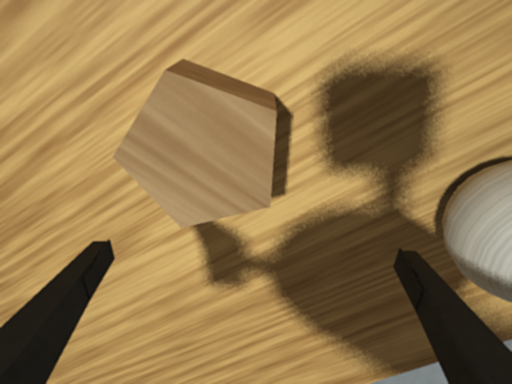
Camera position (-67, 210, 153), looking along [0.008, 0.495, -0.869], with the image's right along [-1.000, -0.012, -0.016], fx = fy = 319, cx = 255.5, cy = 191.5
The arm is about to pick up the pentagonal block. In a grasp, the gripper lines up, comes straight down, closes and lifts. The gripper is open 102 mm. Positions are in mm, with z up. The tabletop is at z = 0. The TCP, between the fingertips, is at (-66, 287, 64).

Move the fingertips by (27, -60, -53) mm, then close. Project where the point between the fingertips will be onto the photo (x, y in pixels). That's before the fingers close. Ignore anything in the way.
(193, 55)

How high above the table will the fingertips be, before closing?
11 mm

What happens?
A finger catches its edge, and pushes it aside.

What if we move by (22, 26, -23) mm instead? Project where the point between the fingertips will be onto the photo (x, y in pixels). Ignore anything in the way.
(206, 263)

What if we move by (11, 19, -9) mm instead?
(227, 275)

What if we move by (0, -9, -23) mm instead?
(255, 198)

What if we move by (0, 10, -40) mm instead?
(255, 214)
